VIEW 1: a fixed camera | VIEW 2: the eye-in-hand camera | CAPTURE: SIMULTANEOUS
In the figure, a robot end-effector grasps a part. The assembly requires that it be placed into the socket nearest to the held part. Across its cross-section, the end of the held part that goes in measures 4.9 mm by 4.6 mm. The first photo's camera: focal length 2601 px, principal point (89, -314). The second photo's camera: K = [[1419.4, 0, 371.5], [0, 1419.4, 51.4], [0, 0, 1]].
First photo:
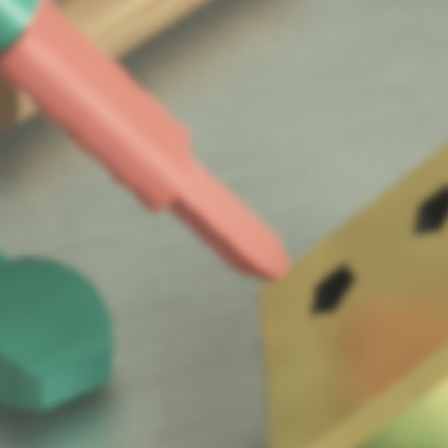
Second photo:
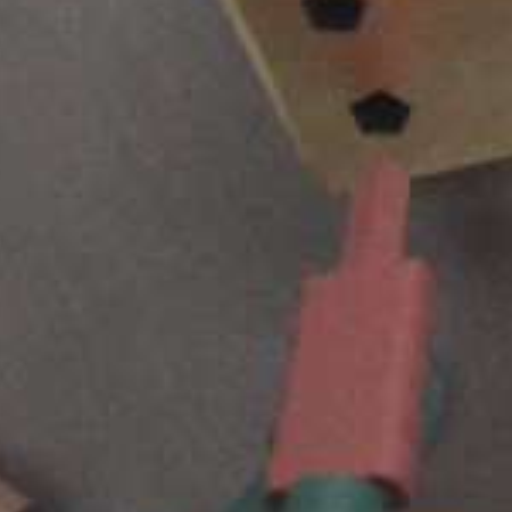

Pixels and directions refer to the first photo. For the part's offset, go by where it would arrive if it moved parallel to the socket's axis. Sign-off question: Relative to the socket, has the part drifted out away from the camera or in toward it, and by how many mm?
Out away from the camera, 1 mm

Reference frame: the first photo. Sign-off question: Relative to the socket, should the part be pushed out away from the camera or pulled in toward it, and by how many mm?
In toward the camera, 1 mm

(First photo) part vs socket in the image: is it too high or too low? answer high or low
low

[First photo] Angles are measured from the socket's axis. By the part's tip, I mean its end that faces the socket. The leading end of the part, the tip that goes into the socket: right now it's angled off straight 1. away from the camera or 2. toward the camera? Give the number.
2

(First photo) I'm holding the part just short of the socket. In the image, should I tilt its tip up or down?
Up

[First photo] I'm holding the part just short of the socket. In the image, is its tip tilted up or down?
Down
